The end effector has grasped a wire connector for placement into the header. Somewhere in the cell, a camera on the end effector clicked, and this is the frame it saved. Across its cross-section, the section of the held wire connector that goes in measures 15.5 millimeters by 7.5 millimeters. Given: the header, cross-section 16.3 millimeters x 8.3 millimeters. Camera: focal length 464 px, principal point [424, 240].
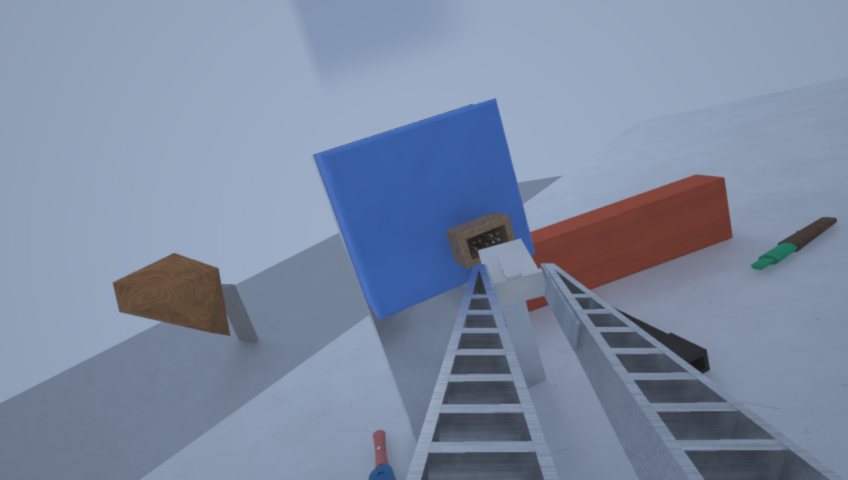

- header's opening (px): [488, 241]
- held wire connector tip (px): [501, 253]
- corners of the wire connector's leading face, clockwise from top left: [477, 250], [520, 238], [525, 257], [482, 268]
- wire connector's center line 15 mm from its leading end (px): [509, 271]
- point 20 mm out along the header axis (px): [515, 251]
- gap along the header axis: 0.0089 m
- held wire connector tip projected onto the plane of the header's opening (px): [490, 249]
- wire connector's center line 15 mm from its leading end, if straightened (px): [523, 261]
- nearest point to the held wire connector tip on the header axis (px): [499, 245]
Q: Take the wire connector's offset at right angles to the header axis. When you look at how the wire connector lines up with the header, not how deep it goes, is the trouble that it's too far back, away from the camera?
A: Yes
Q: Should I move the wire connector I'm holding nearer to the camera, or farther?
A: I should move it nearer.
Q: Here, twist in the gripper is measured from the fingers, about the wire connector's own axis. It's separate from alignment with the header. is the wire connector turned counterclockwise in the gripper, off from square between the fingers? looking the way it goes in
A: yes
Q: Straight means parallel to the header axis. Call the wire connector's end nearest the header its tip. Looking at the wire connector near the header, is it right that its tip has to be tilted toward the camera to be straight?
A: Yes
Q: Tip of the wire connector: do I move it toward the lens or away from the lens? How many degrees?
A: Toward the lens, 12.7°
